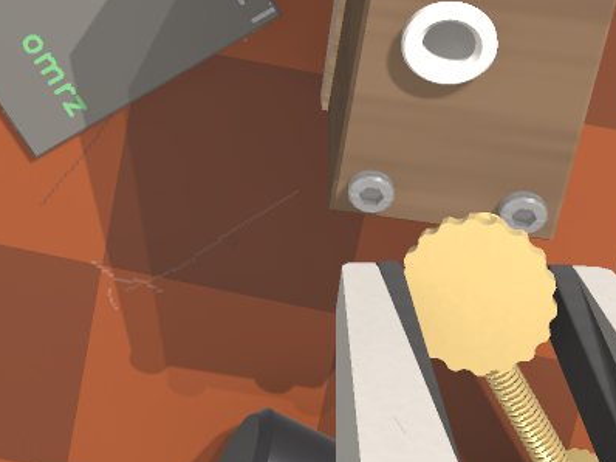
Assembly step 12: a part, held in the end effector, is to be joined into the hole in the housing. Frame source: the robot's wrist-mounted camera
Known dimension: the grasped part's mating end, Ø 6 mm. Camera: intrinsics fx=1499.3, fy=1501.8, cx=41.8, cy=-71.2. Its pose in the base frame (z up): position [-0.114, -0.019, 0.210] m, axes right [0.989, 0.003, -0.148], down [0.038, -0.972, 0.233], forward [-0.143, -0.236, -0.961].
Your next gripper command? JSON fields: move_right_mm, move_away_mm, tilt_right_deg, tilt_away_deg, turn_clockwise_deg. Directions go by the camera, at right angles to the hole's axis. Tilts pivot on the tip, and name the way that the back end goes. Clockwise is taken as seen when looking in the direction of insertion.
{"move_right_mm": -1.3, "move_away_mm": -1.9, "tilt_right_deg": 3, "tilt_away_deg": 31, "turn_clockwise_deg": 0}
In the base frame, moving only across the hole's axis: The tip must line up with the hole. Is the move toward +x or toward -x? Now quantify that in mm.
-x, 1.6 mm
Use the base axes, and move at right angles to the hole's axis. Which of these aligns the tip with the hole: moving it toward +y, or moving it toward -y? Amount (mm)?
+y, 1.6 mm
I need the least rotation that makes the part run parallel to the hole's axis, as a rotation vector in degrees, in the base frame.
[30, 9, 3]
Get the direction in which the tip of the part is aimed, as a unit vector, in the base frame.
[0.17, -0.27, -0.95]
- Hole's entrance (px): x=449, y=47
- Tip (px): x=486, y=237
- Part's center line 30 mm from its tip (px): x=478, y=282
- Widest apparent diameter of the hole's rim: 53 px
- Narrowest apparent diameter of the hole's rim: 44 px
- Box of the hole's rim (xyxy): [422, 24, 476, 68]
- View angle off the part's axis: 9°
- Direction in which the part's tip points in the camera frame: [0.31, 0.05, 0.95]
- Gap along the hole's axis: 38.8 mm
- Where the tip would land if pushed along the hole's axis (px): x=460, y=57
